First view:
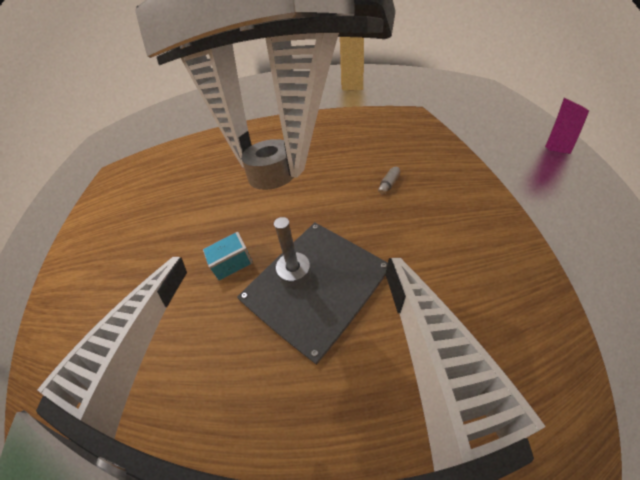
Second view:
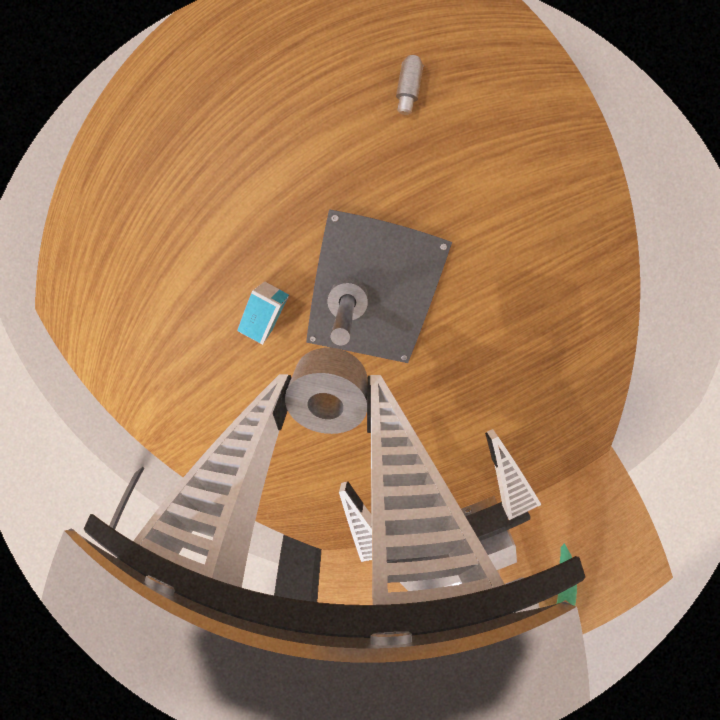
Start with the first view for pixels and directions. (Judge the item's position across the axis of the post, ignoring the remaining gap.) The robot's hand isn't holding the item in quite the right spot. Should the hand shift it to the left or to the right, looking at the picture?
It should shift it to the left.
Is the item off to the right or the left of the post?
It's off to the right.
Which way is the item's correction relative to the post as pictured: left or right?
Left
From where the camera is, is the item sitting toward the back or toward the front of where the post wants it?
back
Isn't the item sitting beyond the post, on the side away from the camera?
Yes
